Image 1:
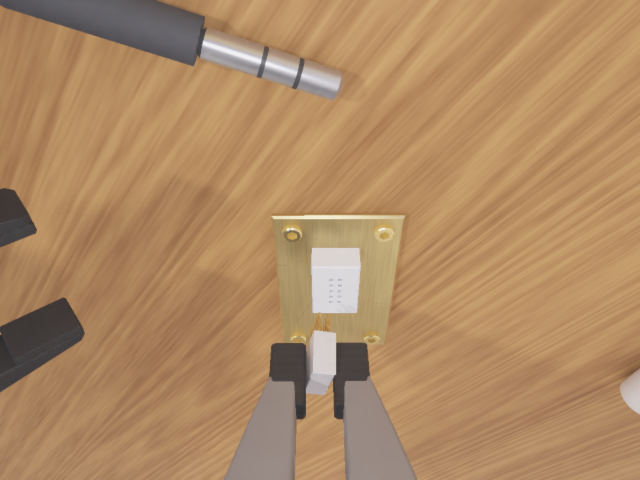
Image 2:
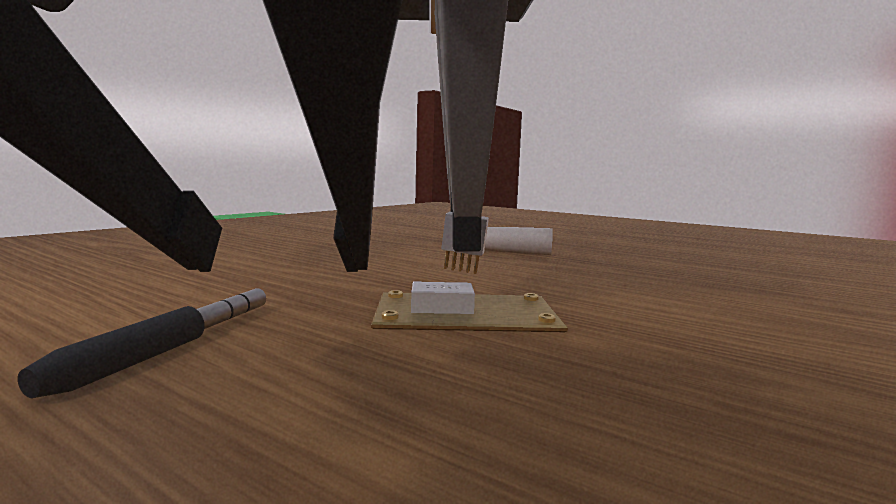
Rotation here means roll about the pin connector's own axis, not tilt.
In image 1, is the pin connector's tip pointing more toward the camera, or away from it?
Away
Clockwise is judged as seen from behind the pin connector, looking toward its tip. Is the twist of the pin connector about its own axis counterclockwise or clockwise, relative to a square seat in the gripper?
Clockwise
